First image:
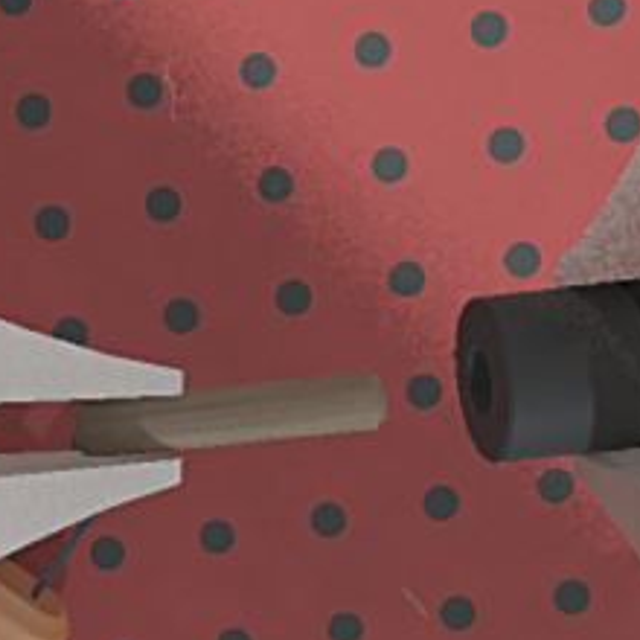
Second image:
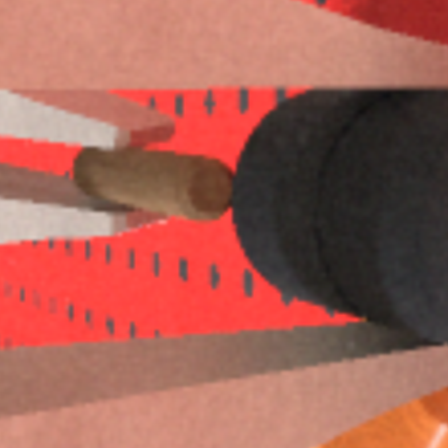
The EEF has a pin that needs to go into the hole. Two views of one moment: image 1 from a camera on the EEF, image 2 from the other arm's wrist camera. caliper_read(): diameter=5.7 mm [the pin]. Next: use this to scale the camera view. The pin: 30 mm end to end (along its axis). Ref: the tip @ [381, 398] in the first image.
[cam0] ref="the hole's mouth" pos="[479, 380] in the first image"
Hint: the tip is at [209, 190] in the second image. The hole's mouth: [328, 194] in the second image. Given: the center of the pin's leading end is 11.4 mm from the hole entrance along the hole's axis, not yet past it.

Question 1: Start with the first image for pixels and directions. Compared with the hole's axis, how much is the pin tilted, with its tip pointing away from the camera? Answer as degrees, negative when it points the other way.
-1
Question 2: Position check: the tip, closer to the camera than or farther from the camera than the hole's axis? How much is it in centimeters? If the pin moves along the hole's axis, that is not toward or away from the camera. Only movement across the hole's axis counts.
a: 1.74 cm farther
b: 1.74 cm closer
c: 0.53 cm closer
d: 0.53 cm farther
c
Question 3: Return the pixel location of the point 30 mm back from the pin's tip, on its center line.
[78, 431]
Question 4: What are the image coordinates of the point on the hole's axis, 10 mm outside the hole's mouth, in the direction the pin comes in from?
[382, 391]
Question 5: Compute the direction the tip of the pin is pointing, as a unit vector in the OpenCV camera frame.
[0.99, -0.11, -0.04]
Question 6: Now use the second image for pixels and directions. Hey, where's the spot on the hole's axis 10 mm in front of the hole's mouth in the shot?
[273, 186]
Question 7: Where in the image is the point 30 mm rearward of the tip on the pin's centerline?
[96, 169]
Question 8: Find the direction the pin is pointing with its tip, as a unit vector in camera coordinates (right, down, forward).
[0.52, 0.01, -0.86]
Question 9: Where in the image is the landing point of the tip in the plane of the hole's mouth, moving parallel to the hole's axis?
[268, 200]
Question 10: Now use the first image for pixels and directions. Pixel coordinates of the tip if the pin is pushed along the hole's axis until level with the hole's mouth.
[497, 385]
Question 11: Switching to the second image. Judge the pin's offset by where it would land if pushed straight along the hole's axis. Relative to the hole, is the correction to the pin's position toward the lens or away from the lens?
Away from the lens
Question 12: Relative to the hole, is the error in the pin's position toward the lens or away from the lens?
Toward the lens
